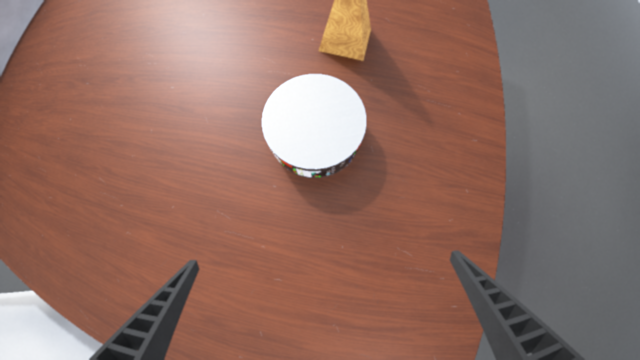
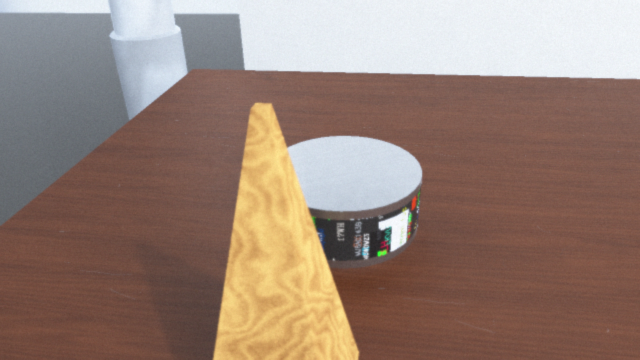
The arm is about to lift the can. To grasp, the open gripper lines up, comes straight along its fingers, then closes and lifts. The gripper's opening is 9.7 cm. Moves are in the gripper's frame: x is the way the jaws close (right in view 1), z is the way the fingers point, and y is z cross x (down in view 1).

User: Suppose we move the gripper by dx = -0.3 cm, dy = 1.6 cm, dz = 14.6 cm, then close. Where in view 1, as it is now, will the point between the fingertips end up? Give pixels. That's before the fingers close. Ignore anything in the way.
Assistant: (317, 165)

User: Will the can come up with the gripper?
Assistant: No.

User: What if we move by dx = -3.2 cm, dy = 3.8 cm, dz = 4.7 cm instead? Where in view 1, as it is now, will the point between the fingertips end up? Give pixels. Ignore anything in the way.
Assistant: (269, 262)

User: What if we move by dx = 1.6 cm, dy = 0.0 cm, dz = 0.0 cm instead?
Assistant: (370, 263)

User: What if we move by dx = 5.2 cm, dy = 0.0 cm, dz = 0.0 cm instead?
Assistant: (459, 254)
